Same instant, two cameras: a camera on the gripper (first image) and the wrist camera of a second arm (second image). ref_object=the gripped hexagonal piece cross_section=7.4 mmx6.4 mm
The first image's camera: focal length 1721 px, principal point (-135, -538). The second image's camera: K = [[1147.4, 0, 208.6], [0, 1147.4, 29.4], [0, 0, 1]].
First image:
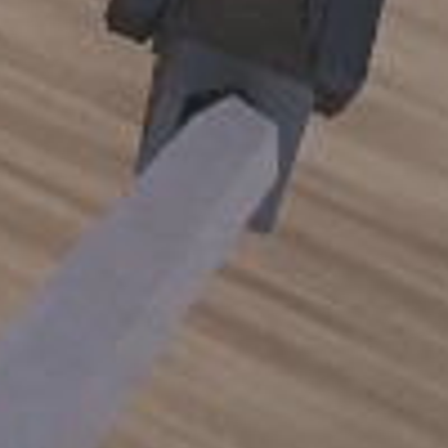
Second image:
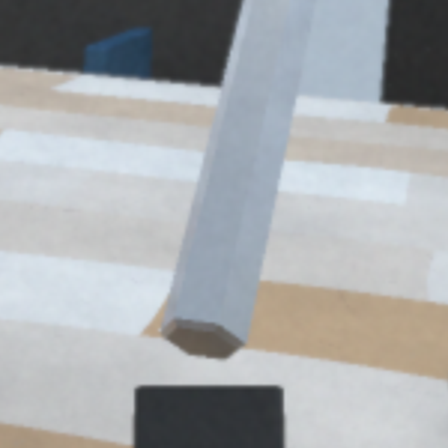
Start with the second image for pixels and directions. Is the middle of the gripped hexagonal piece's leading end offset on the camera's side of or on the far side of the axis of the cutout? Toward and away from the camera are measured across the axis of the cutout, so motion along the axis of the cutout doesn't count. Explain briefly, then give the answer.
The second image: leading end at (201, 344), cutout at (209, 410)
The first image: leading end at (237, 142), cutout at (223, 136)
Let g be the gap along the axis, d the offset away from the second image's camera, and s the offset to the right in the second image
s ≈ -0.6 mm
In the second image it looks 5.1 mm out along the axis: 0.96 g - 0.29 d = 5.1
In the first image it looks 0.3 mm out along the axis: 0.31 g + 0.92 d - 0.25 s = 0.3
Solving: g = 4.9 mm, d = -1.5 mm
Answer: camera's side

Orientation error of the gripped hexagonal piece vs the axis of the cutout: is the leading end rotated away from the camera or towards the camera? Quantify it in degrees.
towards, 2 degrees

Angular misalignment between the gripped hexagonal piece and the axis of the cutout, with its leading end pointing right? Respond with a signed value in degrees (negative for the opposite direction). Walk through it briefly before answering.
Leading end at (201, 344)
30 mm back along its center line: (267, 54)
If it were straight, that would be at (202, 40)
The difference has a component of 65.3 px right
At about 10.36 px/mm, that's 65.3 / 10.36 = 6.3 mm
Its back end leans asin(6.3 / 30) = 12° that way, so its leading end points left
Answer: -12

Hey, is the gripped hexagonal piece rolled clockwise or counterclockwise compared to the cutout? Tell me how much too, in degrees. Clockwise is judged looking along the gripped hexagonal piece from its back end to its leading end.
counterclockwise, 20 degrees
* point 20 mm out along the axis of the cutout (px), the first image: (220, 233)
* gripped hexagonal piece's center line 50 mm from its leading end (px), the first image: (17, 425)
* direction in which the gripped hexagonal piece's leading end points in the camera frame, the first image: [0.42, 0.07, 0.91]
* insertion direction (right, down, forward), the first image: [0.22, 0.05, 0.98]
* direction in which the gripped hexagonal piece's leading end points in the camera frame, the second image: [-0.21, 0.77, -0.60]
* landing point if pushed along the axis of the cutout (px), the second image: (200, 404)
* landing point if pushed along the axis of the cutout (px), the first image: (237, 121)
